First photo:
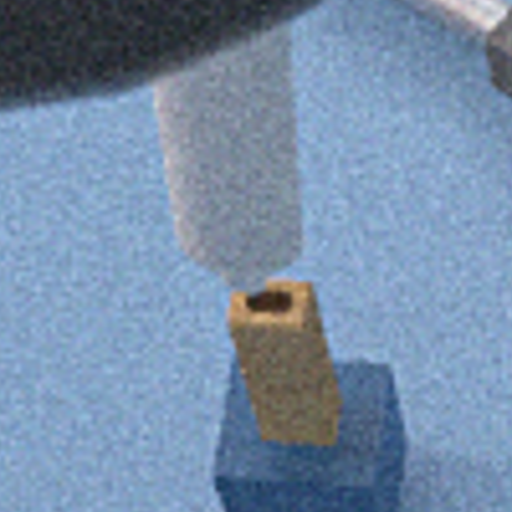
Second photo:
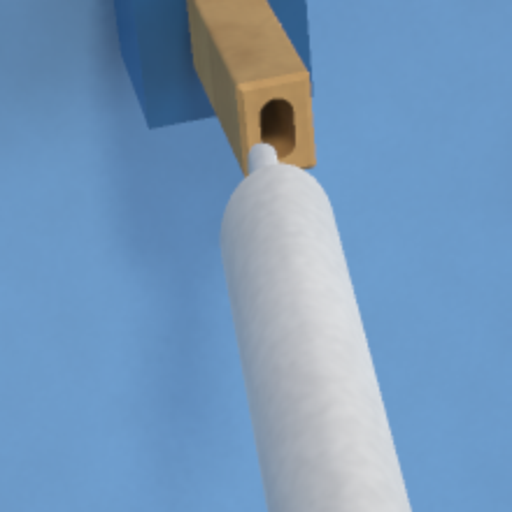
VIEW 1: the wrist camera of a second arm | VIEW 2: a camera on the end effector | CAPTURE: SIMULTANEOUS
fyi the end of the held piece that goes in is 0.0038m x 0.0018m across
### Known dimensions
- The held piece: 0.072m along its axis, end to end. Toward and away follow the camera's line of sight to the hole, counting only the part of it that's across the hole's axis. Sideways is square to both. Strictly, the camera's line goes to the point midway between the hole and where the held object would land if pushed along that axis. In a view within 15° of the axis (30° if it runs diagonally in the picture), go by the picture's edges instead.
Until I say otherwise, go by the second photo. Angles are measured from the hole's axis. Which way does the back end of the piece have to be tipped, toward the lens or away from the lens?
Toward the lens
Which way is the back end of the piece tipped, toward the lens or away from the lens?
Away from the lens
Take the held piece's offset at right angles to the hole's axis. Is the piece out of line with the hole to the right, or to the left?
left
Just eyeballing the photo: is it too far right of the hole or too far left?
It's too far left.
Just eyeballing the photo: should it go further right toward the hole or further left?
It should go further right.
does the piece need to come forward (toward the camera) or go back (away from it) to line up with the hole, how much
back, 1.5 mm
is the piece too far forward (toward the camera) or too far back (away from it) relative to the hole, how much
too far forward, 1.5 mm
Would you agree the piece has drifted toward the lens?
Yes
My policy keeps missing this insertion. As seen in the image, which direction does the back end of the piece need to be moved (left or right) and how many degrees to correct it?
Right, 6.8 degrees
